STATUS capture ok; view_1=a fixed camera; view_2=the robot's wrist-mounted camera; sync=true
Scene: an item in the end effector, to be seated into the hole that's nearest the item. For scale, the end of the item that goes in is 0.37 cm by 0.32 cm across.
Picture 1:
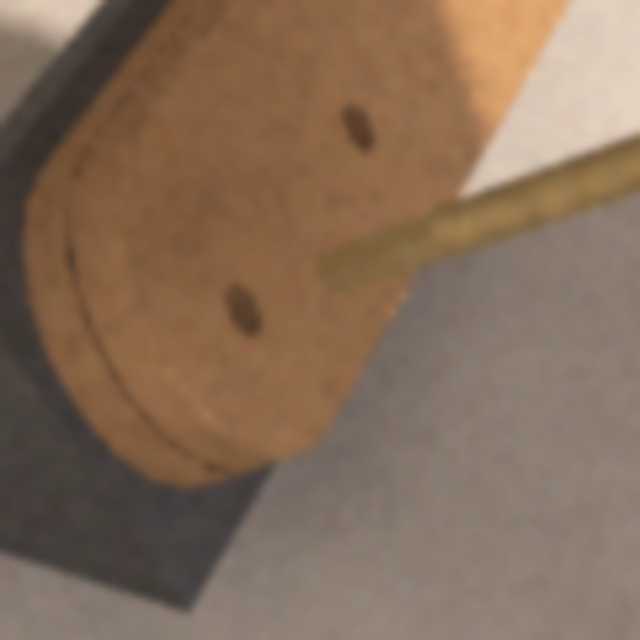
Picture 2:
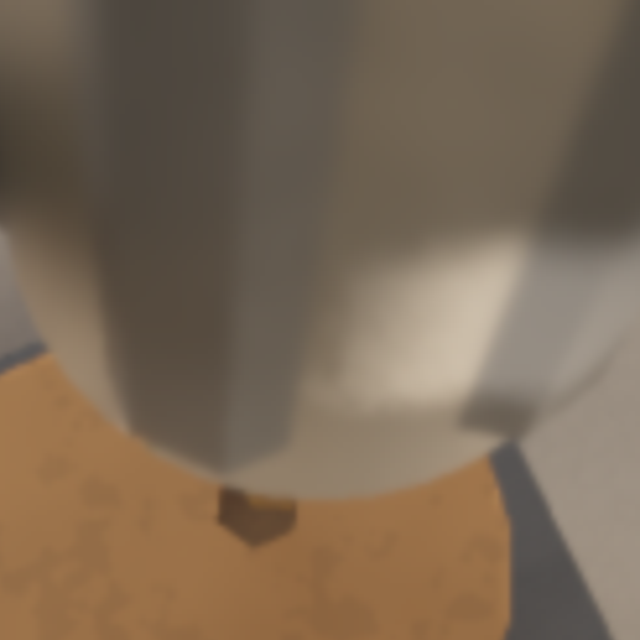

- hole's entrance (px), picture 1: x=242, y=309
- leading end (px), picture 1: x=329, y=274
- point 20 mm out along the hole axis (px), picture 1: x=477, y=220
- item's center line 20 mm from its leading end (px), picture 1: x=571, y=186
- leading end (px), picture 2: x=272, y=474
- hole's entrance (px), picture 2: x=257, y=503
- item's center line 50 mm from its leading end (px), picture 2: x=318, y=143
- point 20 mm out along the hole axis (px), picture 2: x=249, y=421
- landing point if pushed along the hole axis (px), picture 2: x=274, y=505
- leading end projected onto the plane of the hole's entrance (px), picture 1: x=236, y=309
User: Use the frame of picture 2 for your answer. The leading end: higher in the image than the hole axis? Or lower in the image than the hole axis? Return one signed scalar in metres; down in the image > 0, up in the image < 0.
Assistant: 0.0001
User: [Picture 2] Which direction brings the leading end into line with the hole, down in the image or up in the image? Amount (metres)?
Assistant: up, 0.0001 m
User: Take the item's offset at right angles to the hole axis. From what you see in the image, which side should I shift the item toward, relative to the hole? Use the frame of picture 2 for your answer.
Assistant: The left
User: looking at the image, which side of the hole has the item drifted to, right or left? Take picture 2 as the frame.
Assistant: right
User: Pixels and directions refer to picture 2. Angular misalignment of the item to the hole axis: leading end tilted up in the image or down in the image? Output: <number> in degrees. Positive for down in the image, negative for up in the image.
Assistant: 1.0
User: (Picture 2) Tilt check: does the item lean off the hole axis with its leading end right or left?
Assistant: left
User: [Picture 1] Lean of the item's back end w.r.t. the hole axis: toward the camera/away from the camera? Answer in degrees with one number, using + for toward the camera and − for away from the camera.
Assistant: 2.4
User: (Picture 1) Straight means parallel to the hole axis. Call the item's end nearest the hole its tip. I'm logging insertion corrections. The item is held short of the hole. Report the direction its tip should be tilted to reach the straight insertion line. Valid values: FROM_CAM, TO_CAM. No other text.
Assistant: TO_CAM
